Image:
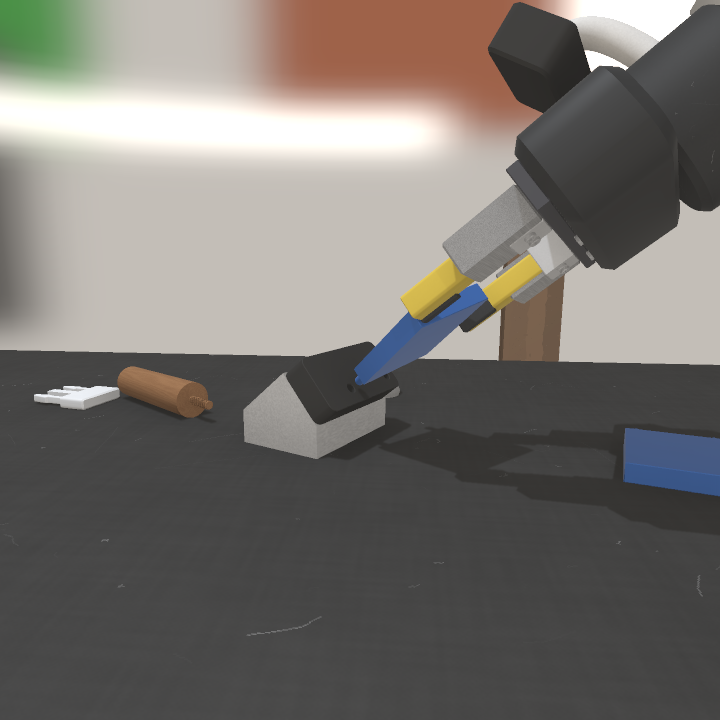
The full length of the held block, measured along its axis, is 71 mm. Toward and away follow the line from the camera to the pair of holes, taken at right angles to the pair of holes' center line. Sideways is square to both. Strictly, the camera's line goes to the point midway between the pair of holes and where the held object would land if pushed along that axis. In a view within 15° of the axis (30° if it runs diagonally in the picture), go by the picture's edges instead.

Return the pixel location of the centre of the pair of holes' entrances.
[369, 381]
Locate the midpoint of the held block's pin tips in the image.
[383, 370]
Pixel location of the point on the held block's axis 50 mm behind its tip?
[428, 326]
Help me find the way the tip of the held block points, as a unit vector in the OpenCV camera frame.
[-0.44, 0.47, 0.77]
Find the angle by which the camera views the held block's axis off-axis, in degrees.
41.0°
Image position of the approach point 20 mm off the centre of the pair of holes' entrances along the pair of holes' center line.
[392, 362]
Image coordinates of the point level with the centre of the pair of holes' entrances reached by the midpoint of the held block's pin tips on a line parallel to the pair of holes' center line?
[372, 378]
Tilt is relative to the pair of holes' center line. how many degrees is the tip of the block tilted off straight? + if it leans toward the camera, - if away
-18.9°
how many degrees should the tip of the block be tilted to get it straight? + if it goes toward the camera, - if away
+18.9°
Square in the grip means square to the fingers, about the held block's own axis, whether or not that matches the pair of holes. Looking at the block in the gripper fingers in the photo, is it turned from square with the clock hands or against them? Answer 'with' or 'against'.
against
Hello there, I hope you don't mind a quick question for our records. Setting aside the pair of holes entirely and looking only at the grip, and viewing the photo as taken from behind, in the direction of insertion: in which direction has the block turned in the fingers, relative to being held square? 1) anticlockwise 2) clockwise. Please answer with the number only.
1
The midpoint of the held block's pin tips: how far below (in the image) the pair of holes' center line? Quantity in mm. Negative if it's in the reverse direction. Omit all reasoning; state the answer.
0
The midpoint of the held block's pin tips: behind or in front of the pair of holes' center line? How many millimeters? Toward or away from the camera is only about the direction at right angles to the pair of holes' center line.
Behind, 4 mm
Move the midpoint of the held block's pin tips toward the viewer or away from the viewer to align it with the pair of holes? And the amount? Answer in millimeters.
Toward, 4 mm
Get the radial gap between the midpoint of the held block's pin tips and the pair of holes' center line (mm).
4 mm
